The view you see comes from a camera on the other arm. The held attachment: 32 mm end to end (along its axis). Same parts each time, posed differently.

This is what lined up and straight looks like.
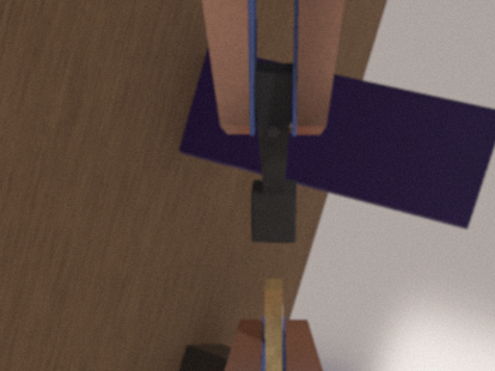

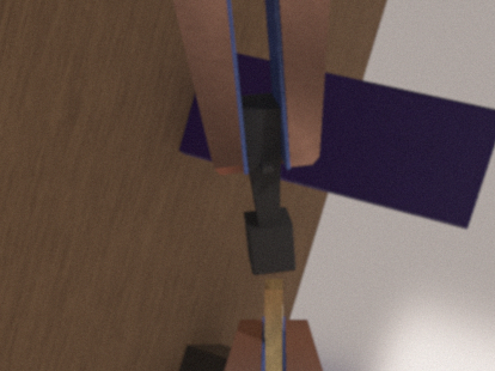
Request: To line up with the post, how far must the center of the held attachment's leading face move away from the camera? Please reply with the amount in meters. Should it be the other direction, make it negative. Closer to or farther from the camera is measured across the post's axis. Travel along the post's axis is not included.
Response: 0.0031
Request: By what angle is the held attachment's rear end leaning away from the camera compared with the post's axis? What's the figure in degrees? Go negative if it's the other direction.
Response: -2
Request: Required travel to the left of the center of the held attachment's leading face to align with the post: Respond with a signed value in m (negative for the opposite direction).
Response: -0.0005
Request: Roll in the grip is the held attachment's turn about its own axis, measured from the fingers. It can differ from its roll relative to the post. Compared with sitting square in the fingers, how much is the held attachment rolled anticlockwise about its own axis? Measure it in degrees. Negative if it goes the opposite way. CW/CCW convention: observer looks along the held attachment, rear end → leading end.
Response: 0
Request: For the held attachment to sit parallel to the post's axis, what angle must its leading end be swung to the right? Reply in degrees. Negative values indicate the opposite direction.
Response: -5
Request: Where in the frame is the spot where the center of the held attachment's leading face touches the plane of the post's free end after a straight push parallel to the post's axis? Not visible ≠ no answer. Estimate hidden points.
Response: [271, 290]
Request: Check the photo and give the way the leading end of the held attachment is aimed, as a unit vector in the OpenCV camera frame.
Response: [0.08, 0.85, 0.52]

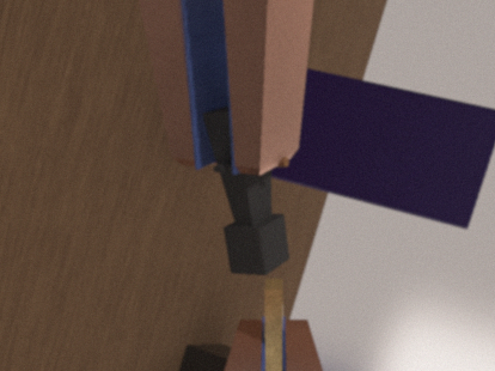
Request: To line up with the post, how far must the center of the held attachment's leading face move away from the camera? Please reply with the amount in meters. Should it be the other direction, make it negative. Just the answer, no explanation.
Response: 0.0014
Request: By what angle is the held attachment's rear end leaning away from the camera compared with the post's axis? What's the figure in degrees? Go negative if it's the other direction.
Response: 5
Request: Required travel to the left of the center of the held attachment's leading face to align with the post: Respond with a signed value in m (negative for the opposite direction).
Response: -0.0028
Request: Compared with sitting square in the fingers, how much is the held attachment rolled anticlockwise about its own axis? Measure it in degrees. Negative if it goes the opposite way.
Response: 0
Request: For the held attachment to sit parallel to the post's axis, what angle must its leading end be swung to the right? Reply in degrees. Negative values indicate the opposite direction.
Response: -8
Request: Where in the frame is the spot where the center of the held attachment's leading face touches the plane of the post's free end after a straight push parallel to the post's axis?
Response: [260, 286]
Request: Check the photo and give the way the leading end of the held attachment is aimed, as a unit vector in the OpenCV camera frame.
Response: [0.13, 0.90, 0.41]

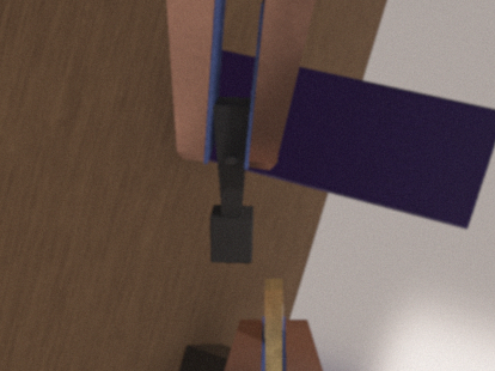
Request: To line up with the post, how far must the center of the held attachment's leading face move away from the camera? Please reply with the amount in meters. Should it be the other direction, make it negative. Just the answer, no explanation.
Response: -0.0066
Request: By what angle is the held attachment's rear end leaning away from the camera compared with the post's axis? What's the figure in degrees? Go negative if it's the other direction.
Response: 3
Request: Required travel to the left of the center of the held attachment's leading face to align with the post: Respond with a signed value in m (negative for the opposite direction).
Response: -0.0090
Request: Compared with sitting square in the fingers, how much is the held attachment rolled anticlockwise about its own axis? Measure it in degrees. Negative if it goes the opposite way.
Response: 1
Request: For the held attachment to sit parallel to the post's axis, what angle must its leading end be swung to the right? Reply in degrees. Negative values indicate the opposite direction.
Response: 2
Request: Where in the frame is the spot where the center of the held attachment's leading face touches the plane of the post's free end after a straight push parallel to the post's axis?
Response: [232, 272]
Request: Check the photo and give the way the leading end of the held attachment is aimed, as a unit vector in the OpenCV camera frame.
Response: [-0.03, 0.89, 0.45]

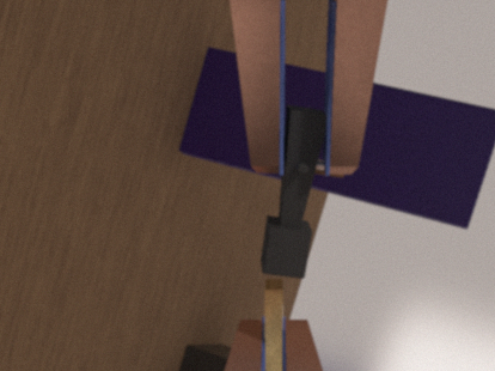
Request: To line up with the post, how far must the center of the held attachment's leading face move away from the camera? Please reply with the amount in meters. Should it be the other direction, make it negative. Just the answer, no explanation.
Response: 0.0012
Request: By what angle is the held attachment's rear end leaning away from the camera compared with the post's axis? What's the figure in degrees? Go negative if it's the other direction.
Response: 7
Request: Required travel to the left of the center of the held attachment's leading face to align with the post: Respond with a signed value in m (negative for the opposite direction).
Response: 0.0017
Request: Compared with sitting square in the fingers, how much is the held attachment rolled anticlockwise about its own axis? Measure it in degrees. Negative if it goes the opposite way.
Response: 4
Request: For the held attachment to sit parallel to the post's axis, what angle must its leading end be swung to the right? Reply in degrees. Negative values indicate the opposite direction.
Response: 8
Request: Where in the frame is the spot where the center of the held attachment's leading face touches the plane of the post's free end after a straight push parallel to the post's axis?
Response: [281, 286]
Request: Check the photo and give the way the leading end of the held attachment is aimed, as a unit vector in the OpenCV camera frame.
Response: [-0.15, 0.91, 0.38]

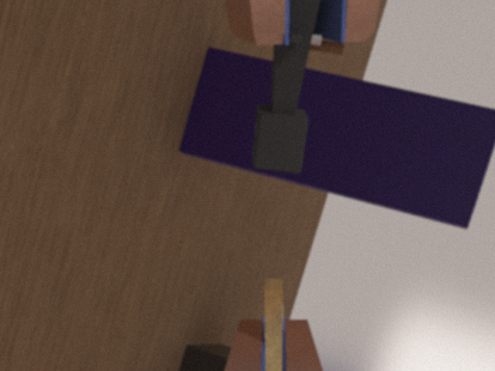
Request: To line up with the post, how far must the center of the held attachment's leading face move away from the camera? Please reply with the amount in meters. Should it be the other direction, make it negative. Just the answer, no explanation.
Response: 0.0054
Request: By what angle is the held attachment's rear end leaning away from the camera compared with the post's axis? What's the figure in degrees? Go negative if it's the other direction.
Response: 2
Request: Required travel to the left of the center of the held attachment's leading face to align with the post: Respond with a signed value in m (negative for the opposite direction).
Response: 0.0002
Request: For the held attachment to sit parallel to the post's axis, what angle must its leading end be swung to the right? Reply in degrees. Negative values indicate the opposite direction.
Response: 7
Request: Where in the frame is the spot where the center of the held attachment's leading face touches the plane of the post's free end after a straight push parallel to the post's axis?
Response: [275, 294]
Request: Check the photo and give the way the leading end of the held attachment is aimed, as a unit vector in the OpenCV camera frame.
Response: [-0.13, 0.88, 0.45]

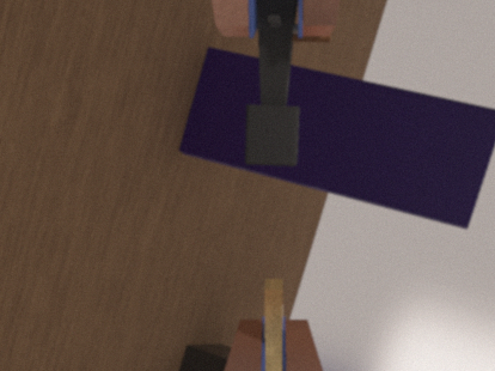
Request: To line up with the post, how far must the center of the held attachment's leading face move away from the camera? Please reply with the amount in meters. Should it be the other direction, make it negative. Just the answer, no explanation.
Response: 0.0112
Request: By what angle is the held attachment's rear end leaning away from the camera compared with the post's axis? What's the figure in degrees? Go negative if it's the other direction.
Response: 13
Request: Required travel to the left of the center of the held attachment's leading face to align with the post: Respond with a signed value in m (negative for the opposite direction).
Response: -0.0005
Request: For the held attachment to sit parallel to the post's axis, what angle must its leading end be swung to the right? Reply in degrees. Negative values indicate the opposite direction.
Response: 2
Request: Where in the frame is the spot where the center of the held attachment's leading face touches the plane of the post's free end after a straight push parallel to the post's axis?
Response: [271, 307]
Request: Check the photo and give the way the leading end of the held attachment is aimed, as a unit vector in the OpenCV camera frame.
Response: [-0.04, 0.96, 0.29]

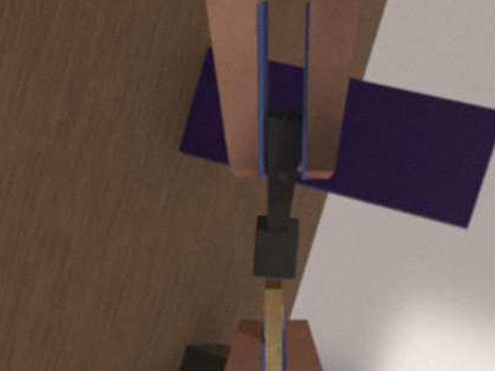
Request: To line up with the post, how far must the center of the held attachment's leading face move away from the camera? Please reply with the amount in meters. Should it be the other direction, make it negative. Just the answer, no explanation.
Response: -0.0011
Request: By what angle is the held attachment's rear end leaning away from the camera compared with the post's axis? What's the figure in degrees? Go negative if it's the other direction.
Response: 0
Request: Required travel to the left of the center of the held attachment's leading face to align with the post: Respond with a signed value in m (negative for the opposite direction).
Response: 0.0000
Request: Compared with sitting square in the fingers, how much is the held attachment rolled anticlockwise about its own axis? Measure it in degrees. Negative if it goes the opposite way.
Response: 3
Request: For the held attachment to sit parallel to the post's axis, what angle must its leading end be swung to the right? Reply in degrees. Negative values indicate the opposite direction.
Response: 4
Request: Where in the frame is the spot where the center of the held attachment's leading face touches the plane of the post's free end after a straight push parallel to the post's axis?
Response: [274, 281]
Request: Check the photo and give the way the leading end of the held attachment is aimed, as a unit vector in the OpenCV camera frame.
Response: [-0.07, 0.87, 0.49]
